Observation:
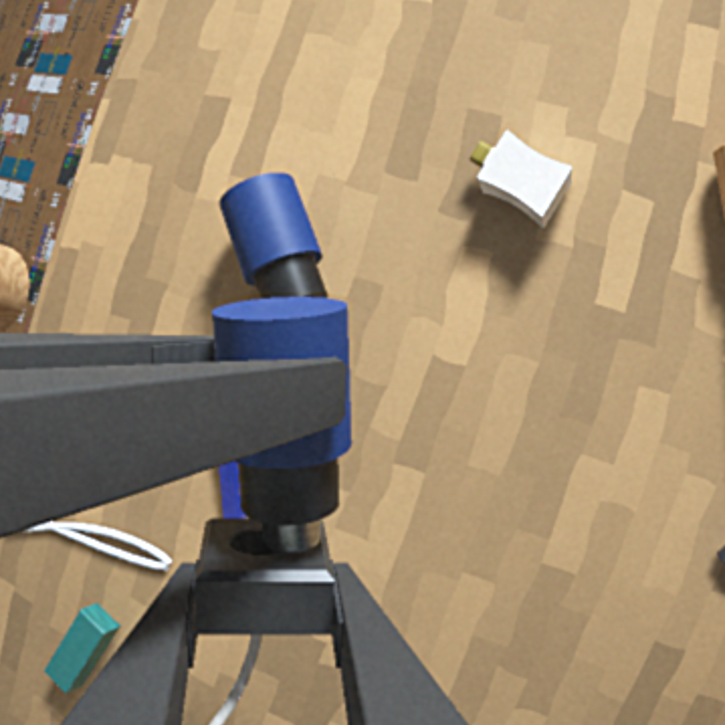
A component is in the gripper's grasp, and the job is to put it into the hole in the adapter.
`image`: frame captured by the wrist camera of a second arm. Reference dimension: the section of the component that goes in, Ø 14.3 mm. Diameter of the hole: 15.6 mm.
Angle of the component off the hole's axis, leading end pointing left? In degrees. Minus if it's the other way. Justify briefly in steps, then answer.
Leading end at (292,540)
50 mm back along its center line: (281,342)
If it were straight, that would be at (294,340)
The difference has a component of 12.7 px left
At about 4.37 px/mm, that's 12.7 / 4.37 = 2.9 mm
Its back end leans asin(2.9 / 50) = 3° that way, so its leading end points right
Final answer: -3
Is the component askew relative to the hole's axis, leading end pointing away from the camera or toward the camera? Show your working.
If it were straight, the component would be seen about 65° from end-on
It's seen about 63° from end-on
Its back end leans 65 - 63 = 2° toward the camera, so its leading end points away from the camera
Final answer: away
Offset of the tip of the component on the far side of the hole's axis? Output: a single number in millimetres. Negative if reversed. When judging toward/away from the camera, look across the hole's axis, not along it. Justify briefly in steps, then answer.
Leading end at (292,540), hole at (260,541)
Gap along the axis ≈ 3.1 mm
Pushed straight in, it lands at (291,551)
Its miss has a component of 9.9 px toward the camera
Scale that way ≈ 1.69 px/mm
Offset = 9.9 / 1.69 = 5.9 mm
Final answer: -5.9
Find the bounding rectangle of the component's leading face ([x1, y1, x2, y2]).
[264, 528, 319, 552]
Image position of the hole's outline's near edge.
(260,554)
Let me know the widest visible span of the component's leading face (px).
54 px
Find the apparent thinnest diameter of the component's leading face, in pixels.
25 px
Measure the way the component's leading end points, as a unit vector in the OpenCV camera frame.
[0.06, 0.97, 0.24]
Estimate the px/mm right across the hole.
3.9
